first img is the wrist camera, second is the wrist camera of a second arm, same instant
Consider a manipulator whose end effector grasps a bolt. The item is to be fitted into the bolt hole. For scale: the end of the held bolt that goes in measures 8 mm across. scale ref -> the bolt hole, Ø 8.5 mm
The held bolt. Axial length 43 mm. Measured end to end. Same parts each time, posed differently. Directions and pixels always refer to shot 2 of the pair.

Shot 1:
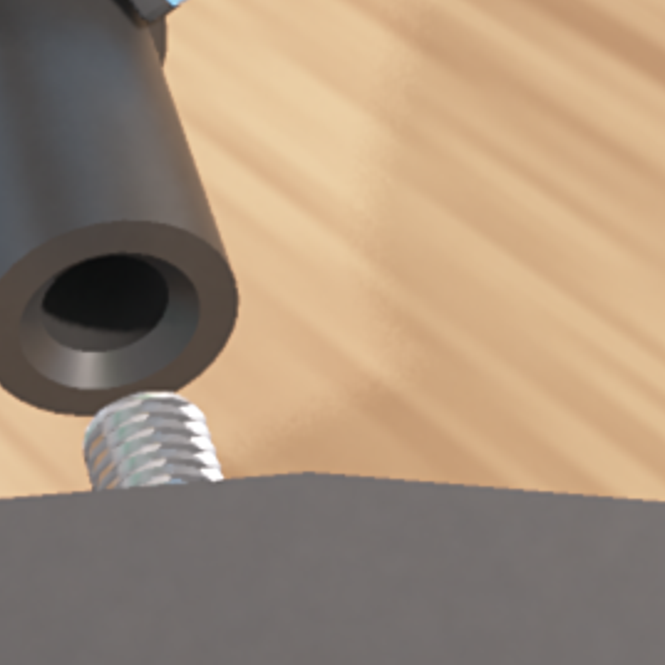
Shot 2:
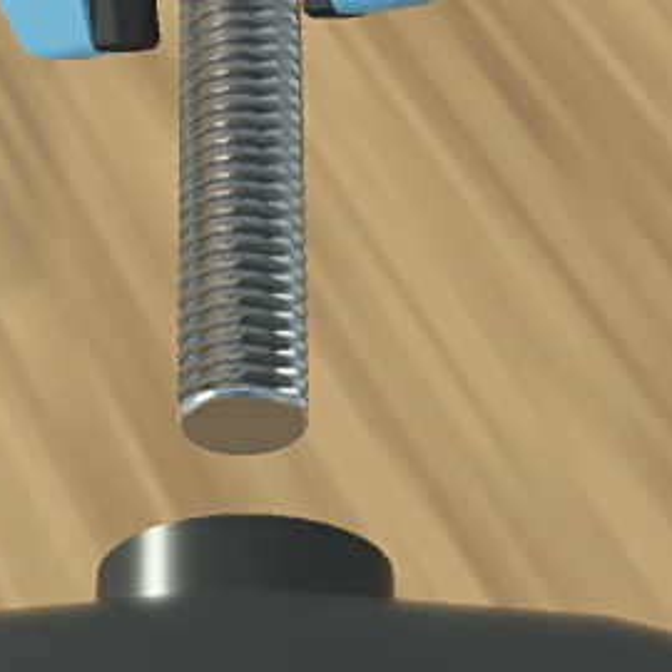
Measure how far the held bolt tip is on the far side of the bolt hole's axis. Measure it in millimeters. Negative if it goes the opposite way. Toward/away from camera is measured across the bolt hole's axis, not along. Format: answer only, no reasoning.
0.0
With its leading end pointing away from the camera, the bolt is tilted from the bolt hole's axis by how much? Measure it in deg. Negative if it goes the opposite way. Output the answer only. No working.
0
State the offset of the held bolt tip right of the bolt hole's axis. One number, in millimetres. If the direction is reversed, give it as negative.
0.0
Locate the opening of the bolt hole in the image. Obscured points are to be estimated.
x=245, y=580
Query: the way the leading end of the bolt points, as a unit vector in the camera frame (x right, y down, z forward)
[0.00, 0.91, -0.40]
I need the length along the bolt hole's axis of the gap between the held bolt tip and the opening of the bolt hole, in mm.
10.1

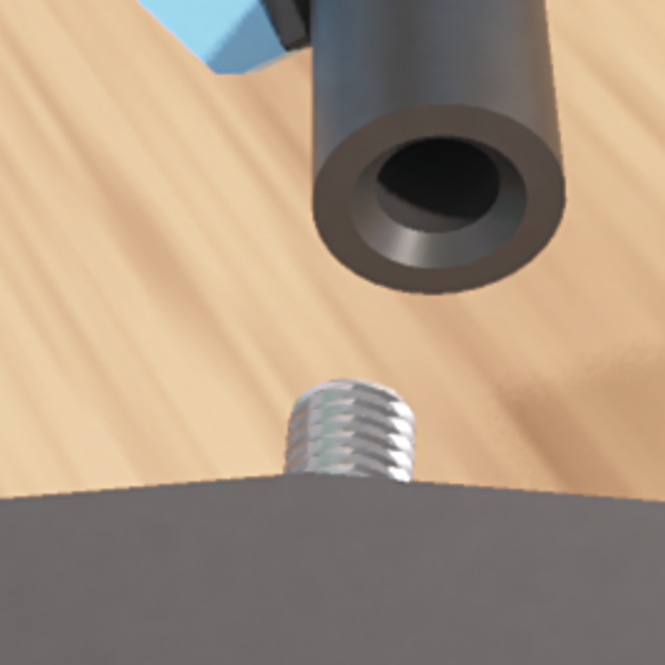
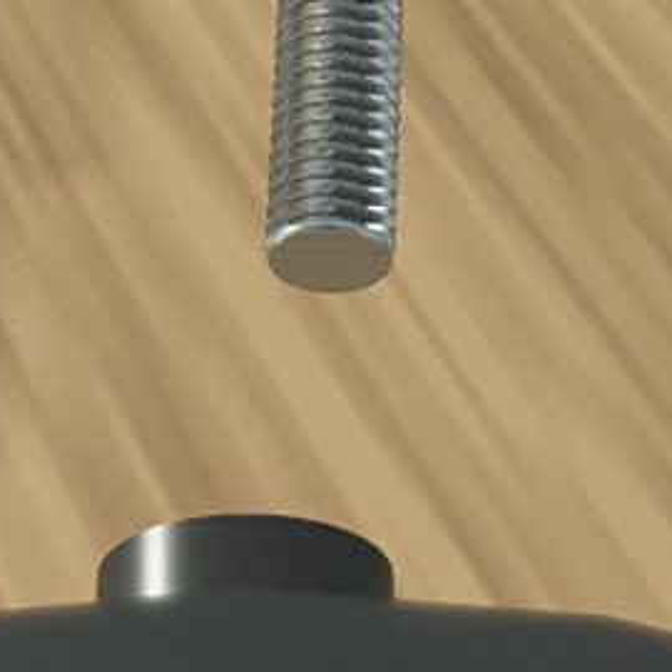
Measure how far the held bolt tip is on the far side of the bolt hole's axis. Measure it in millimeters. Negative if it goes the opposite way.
-3.0
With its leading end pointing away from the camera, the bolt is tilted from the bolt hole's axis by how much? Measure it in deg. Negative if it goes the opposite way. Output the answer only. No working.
2
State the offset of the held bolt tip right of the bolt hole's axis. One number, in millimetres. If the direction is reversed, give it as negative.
5.2
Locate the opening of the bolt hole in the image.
x=245, y=580
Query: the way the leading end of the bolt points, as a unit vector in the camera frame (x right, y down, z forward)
[-0.06, 0.93, -0.37]
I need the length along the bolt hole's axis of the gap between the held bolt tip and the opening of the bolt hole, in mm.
19.4

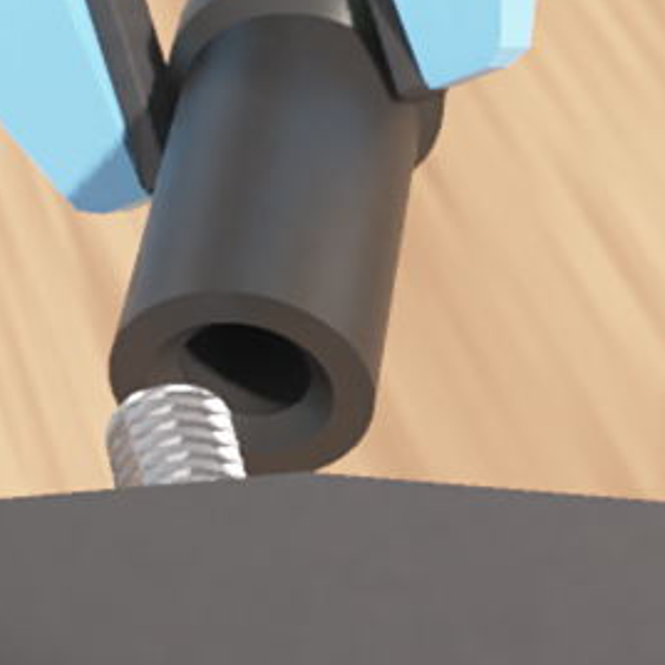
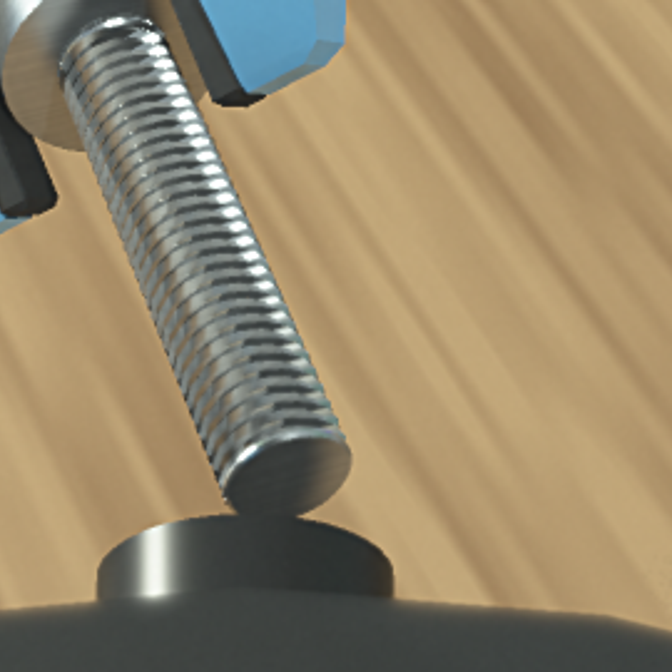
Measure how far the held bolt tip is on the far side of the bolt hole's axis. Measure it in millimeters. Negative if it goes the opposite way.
-3.0
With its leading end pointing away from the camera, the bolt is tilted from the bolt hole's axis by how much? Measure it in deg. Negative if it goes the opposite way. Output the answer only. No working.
-11
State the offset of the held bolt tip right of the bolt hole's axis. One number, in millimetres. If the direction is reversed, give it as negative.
2.6
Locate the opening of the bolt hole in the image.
x=245, y=580
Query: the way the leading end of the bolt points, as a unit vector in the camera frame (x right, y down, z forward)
[0.29, 0.78, -0.55]
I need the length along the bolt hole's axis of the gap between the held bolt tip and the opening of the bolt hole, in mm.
4.8

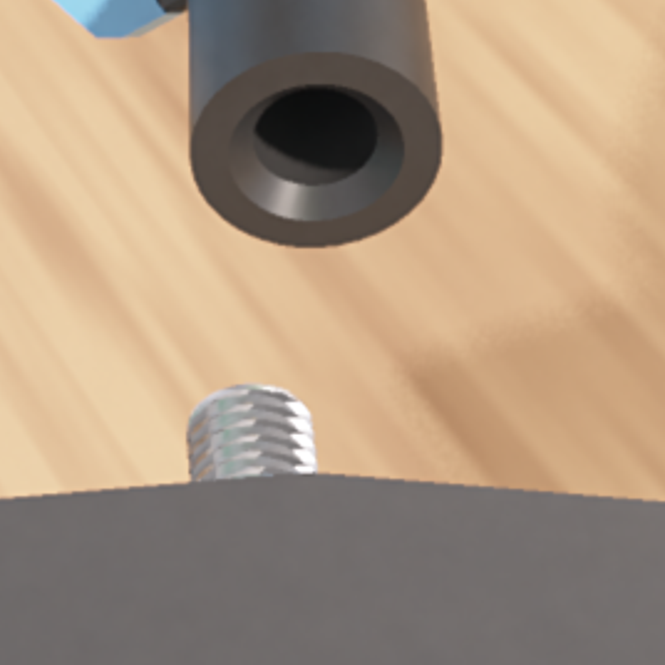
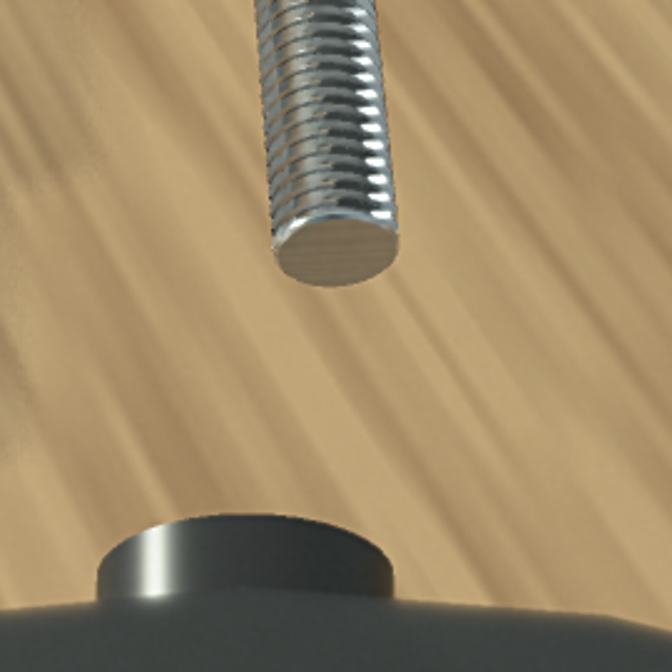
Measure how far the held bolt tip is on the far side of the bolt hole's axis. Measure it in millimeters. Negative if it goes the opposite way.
-0.2
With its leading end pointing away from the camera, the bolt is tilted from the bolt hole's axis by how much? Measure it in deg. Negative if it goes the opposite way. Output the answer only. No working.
-1
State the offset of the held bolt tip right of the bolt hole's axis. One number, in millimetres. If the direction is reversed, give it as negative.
5.8
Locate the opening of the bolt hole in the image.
x=245, y=580
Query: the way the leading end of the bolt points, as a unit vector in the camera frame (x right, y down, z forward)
[0.05, 0.91, -0.42]
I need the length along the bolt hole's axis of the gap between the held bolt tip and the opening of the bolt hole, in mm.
21.8
